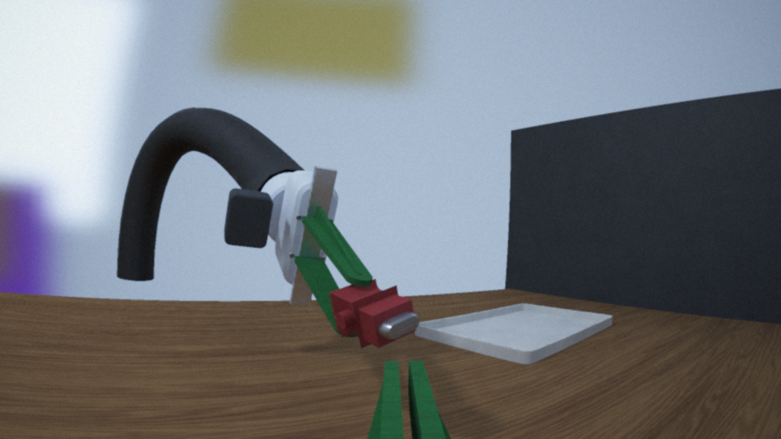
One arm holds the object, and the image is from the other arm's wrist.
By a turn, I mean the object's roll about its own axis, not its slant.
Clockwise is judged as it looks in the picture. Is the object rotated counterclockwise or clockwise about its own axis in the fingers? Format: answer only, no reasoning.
counterclockwise
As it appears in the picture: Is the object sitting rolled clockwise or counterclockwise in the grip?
counterclockwise
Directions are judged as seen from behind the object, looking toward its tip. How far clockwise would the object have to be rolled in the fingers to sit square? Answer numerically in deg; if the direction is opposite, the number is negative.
-17
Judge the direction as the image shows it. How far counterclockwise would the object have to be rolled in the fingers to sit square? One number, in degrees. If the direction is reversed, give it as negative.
-17
